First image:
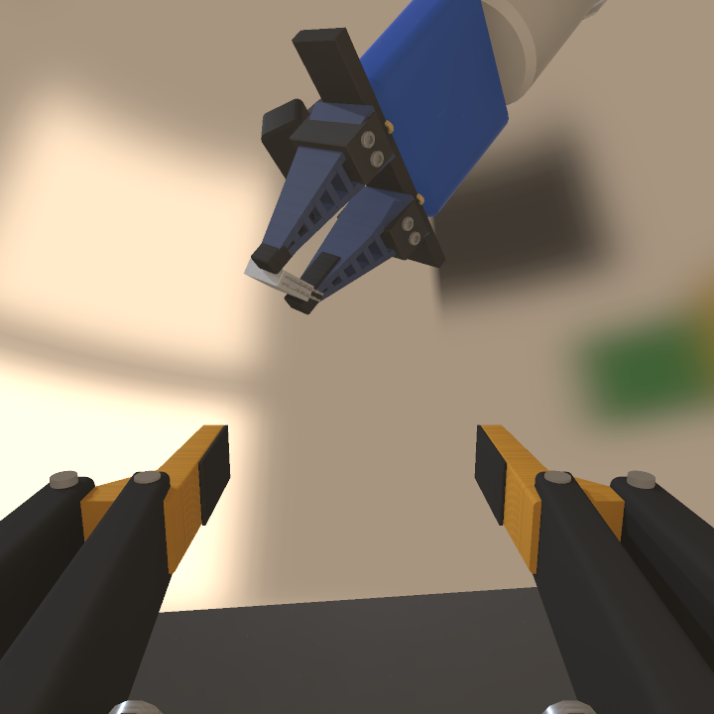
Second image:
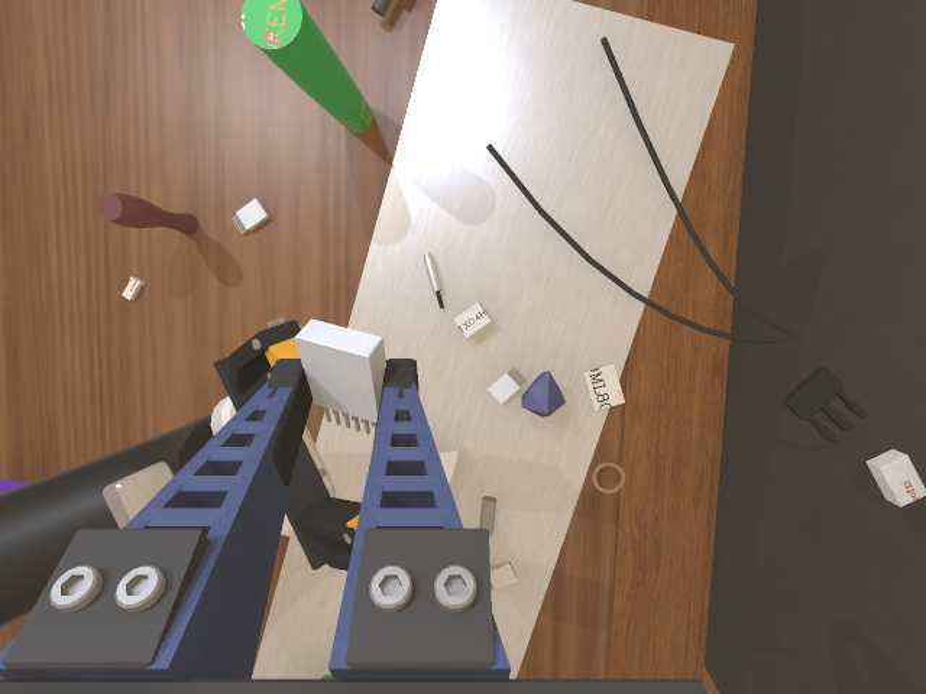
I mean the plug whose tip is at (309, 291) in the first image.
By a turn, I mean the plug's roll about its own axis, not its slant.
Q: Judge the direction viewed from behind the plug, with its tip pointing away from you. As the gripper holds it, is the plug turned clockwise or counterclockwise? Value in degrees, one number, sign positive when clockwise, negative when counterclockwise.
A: +20
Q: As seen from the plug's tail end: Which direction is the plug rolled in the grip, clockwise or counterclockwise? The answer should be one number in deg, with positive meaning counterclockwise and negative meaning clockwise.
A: -20
